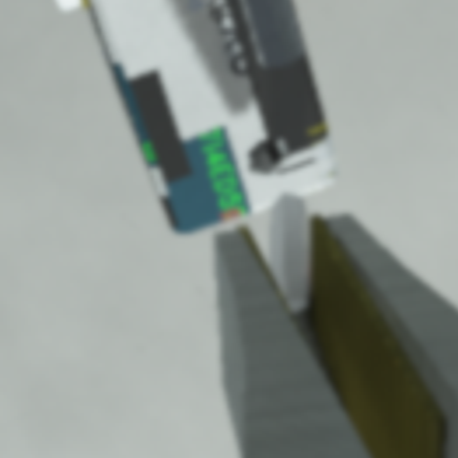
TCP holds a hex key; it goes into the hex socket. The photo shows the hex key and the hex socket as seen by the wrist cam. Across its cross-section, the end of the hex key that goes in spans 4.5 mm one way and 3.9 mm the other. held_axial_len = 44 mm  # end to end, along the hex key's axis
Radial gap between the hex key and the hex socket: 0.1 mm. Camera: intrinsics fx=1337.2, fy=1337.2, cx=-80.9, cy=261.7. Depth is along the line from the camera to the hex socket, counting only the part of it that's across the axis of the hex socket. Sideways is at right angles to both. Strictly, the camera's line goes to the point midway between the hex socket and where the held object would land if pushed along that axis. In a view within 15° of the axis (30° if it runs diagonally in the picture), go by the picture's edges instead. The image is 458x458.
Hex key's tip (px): (289, 208)
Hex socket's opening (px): (266, 156)
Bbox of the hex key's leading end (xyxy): [271, 192, 307, 224]
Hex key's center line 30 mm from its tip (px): (291, 289)
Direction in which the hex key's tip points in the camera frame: [0.25, -0.31, 0.92]

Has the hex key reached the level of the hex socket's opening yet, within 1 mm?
No
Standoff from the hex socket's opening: 0.90 cm
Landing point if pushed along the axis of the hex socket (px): (271, 177)

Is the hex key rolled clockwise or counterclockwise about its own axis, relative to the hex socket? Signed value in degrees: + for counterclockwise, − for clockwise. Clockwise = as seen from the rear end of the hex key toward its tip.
2

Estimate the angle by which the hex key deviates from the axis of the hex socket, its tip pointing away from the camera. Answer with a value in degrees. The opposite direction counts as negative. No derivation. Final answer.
16

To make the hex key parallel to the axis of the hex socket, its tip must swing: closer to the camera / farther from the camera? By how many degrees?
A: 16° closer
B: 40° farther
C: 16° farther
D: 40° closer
A

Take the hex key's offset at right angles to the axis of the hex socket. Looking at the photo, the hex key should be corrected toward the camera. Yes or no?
Yes

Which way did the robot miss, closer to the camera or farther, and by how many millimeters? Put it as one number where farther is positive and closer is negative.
+3.0 mm

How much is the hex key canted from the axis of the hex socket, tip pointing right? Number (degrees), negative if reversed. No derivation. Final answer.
7

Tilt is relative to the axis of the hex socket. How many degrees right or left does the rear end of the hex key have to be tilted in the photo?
7° right.
